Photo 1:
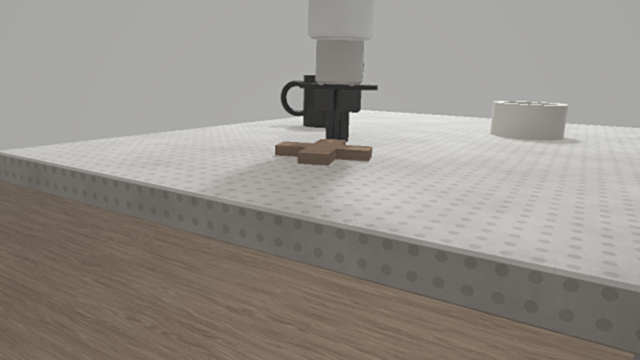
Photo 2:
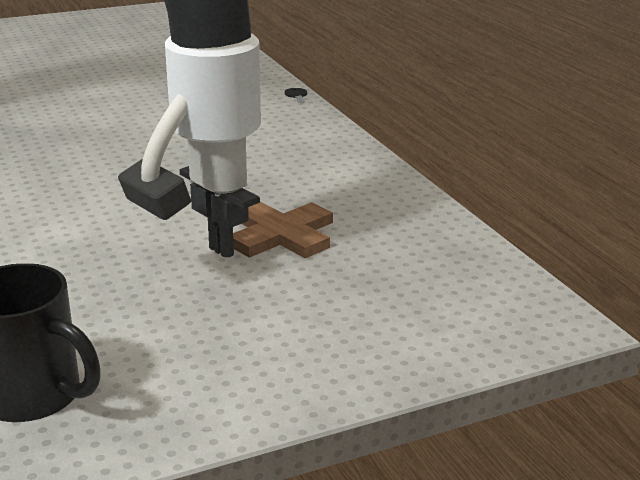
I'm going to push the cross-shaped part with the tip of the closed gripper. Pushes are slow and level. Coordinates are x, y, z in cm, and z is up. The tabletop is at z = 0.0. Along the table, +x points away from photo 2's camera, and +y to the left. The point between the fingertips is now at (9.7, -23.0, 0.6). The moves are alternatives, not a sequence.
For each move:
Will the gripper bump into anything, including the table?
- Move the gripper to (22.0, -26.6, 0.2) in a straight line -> Yes
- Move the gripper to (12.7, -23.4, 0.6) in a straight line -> Yes
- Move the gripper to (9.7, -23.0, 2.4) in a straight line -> No
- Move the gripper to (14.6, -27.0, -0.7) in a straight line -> Yes
